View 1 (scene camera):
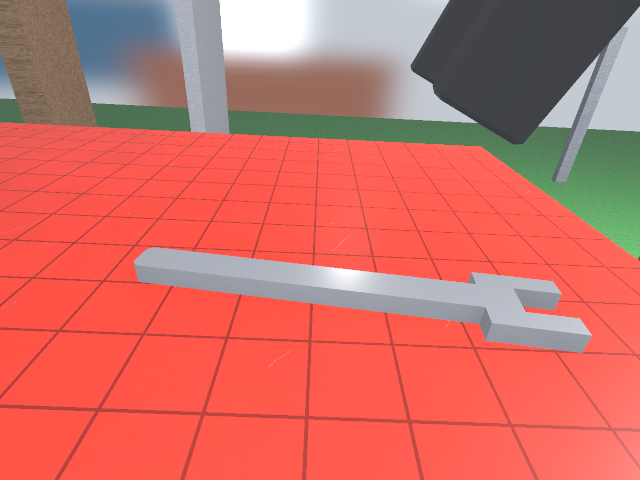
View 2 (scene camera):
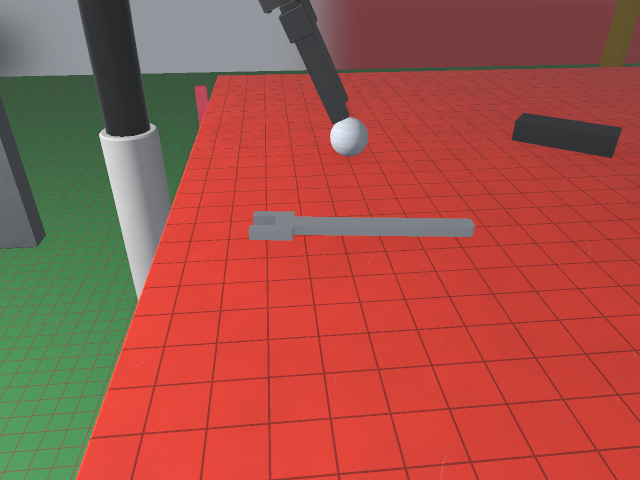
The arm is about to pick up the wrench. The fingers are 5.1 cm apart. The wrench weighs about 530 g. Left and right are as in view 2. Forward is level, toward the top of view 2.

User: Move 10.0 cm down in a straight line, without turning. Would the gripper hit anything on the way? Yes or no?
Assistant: No
